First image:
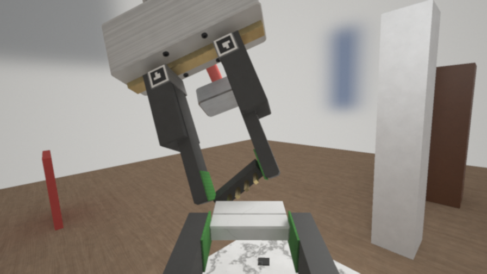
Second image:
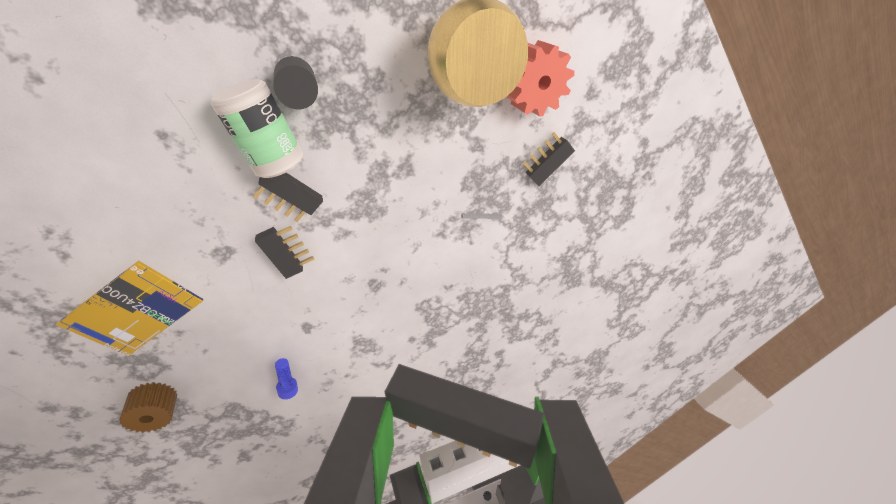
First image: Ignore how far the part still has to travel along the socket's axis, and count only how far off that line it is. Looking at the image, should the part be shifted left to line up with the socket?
No
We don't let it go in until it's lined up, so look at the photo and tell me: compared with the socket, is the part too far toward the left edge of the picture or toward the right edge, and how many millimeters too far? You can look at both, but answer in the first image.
Toward the left edge, 7 mm
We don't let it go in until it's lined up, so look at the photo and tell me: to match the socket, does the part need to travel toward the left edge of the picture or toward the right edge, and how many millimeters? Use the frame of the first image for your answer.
Toward the right edge, 7 mm
